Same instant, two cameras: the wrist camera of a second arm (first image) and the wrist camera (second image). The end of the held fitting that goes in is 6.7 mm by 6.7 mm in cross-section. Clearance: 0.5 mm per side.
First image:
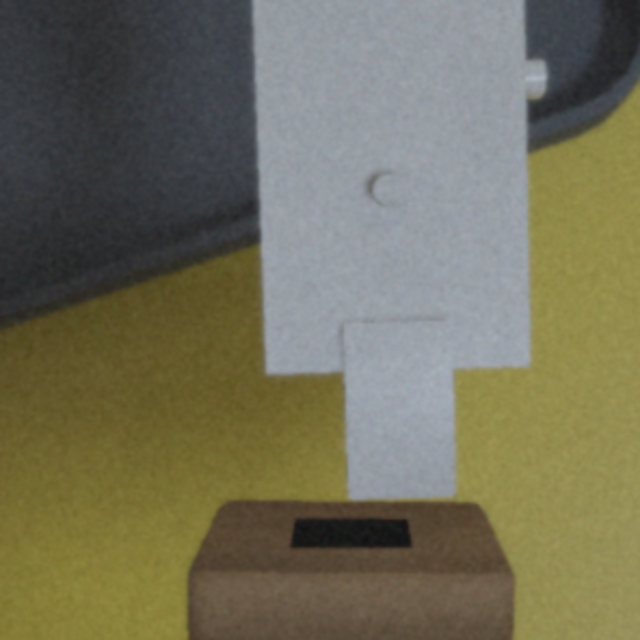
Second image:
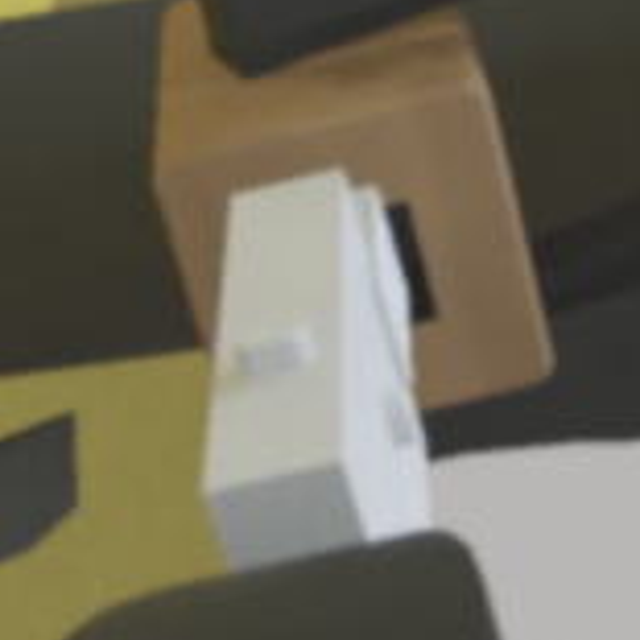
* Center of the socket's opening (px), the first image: [351, 532]
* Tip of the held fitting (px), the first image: [399, 490]
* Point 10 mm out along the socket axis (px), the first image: [352, 379]
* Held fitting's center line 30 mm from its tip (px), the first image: [386, 19]
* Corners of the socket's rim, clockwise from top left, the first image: [295, 518], [407, 518], [412, 548], [289, 547]
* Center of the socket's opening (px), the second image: [358, 276]
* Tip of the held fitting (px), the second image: [330, 251]
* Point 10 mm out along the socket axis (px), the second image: [369, 356]
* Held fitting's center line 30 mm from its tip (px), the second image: [328, 569]
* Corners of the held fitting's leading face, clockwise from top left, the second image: [255, 212], [374, 183], [405, 289], [288, 317]
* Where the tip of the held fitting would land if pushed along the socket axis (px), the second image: [328, 232]
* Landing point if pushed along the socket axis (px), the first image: [398, 529]
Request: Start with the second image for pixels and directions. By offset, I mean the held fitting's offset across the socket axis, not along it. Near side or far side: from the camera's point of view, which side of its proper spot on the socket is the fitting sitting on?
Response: Near side
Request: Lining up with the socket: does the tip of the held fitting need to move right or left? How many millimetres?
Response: Right, 1 mm
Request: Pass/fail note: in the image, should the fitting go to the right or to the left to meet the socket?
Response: To the right
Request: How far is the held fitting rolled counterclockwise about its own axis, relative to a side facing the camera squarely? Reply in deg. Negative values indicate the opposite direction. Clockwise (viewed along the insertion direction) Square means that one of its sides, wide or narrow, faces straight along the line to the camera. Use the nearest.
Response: 16
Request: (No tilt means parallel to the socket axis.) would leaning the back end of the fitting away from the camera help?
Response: no
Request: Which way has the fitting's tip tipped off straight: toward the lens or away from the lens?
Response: Toward the lens, by 3°.
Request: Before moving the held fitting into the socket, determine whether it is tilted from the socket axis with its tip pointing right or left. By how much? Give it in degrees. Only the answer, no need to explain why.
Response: Right, 3°
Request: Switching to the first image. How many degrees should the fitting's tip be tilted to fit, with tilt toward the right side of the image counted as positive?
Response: -2°
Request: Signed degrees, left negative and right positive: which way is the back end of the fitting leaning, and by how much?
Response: -2°
